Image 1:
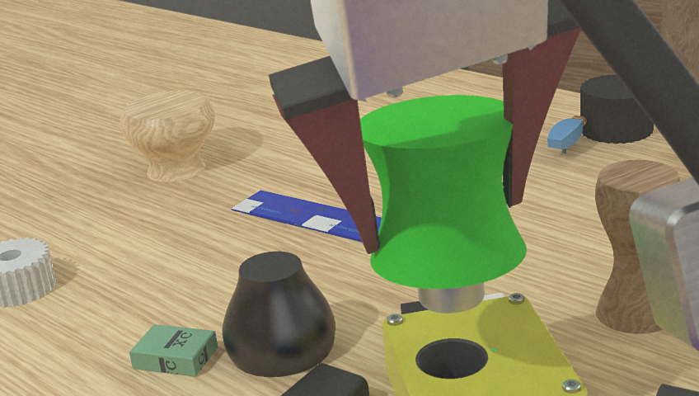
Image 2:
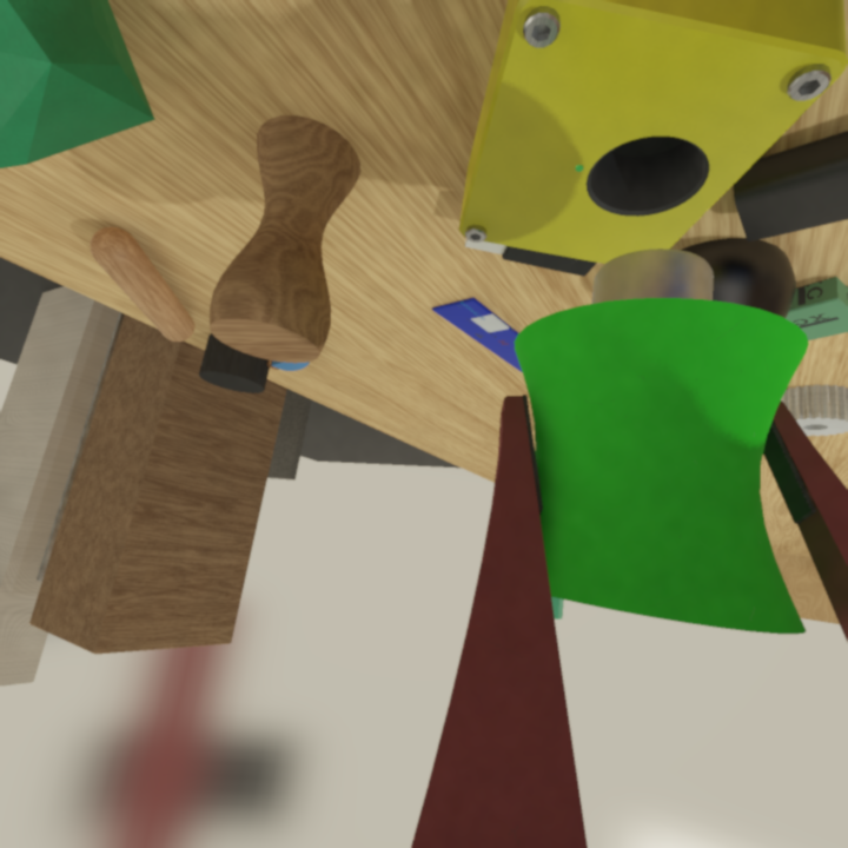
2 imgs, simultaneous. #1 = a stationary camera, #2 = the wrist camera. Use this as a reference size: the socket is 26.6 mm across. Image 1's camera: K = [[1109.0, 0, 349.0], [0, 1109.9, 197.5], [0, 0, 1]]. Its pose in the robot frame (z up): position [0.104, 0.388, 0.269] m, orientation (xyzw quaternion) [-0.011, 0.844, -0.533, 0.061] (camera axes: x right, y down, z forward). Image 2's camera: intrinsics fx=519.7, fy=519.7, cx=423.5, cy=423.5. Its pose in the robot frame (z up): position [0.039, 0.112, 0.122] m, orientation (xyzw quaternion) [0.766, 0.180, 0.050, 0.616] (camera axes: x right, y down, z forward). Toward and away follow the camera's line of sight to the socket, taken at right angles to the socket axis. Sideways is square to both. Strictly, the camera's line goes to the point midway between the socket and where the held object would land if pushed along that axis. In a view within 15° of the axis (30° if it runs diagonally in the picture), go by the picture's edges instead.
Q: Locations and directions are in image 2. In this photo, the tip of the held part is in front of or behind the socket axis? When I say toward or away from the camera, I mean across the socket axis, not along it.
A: in front

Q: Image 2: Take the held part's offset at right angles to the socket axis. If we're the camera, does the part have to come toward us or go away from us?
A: away from us

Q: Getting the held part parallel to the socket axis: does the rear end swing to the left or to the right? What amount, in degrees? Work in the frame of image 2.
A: right, 1°

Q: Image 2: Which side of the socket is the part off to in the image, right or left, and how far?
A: Right, 2.4 mm

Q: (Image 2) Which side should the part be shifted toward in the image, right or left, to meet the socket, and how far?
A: Left, 2.4 mm

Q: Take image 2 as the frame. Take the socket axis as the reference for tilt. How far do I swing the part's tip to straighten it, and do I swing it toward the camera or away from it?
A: 4°, away from the camera

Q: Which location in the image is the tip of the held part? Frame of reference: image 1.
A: [451, 298]

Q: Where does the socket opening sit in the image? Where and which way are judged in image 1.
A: [451, 358]

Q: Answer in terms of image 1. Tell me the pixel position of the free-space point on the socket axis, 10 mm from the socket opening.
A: [450, 336]

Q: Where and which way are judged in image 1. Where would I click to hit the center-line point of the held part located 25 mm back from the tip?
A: [446, 237]

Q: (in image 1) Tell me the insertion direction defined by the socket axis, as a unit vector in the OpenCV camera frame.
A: [0.09, 0.90, 0.42]

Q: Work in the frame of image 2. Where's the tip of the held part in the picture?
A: [651, 275]

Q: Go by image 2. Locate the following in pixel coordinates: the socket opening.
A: [645, 180]

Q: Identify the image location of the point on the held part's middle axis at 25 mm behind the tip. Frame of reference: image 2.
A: [644, 381]

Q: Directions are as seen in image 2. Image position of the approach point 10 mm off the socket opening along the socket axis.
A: [643, 214]

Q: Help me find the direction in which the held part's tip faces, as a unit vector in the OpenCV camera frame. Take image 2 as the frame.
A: [0.14, -0.97, 0.18]

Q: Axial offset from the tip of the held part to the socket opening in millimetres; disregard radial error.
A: 30.4 mm

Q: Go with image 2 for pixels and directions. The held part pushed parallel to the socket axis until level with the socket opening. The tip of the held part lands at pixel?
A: [656, 163]

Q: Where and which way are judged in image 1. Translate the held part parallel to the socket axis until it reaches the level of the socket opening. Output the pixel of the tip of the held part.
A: [455, 365]
